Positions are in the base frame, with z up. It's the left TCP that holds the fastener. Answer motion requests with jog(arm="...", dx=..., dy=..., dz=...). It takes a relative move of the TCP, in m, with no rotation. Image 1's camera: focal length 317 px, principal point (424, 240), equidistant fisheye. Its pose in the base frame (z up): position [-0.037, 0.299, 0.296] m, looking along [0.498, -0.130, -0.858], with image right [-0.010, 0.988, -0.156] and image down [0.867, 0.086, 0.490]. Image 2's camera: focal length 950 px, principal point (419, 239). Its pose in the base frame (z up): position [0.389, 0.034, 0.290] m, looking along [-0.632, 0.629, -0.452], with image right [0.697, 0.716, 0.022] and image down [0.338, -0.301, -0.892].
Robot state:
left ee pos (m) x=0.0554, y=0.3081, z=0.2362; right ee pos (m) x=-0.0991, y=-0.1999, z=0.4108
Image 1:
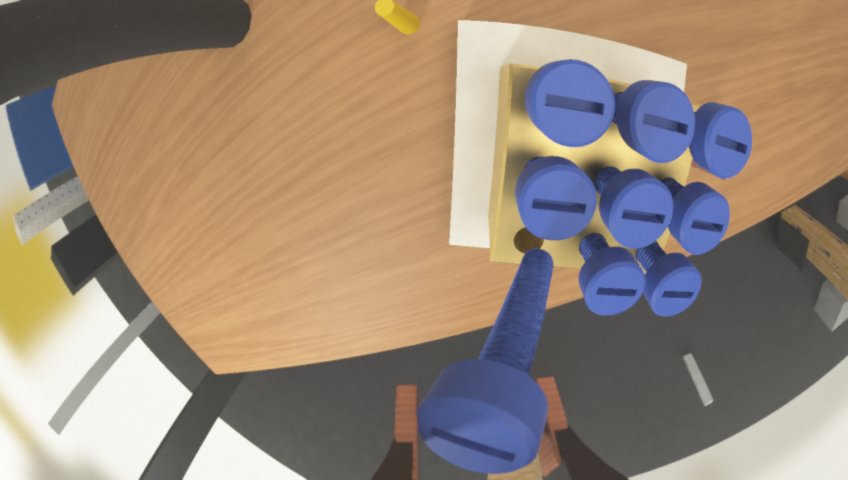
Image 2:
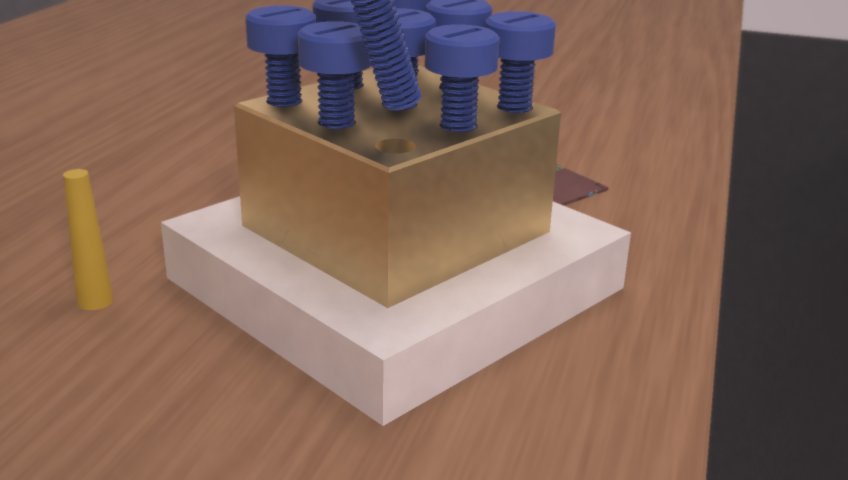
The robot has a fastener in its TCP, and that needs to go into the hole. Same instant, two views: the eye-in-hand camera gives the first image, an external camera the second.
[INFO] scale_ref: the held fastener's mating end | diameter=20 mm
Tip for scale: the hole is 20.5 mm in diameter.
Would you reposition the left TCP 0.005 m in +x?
jog(arm="left", dx=0.0050, dy=0.0000, dz=0.0000)
